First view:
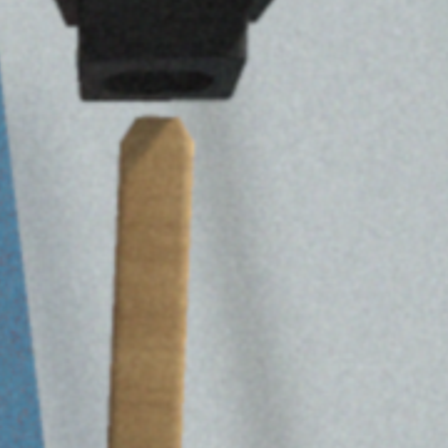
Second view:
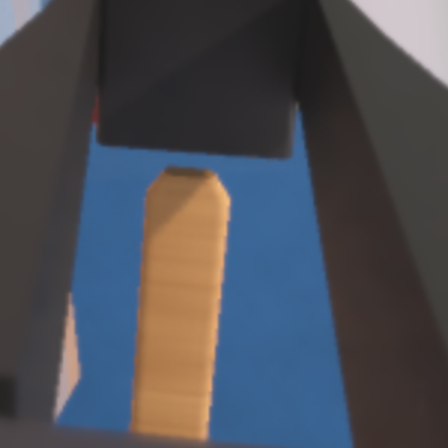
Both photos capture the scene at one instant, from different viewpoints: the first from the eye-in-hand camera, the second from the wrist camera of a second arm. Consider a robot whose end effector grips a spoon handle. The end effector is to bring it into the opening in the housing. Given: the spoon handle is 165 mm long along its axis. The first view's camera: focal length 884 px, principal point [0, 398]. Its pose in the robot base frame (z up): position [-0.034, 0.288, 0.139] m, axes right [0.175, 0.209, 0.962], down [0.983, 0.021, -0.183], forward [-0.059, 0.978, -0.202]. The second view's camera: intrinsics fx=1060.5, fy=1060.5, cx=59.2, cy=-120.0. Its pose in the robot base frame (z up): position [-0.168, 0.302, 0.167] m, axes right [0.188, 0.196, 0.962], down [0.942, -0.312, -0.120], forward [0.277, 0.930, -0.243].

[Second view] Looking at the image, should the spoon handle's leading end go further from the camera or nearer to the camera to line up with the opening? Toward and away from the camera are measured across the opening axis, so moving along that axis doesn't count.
Further

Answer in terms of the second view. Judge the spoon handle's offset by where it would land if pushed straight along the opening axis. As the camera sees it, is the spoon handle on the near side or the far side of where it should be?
the near side

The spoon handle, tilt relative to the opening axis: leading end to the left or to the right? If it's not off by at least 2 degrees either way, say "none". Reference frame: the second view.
none
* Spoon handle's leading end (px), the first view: [157, 118]
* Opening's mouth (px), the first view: [157, 82]
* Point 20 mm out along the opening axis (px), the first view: [154, 201]
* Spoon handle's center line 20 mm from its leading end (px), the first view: [152, 240]
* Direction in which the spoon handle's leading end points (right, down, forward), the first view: [0.04, -1.00, 0.02]
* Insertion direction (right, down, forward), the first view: [0.03, -1.00, 0.02]
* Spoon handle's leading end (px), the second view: [189, 172]
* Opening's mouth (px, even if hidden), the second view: [192, 118]
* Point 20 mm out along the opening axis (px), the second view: [184, 234]
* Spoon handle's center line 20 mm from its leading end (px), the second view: [180, 286]
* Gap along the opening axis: 7.1 mm
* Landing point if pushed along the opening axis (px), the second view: [192, 129]
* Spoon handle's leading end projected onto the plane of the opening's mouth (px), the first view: [158, 76]
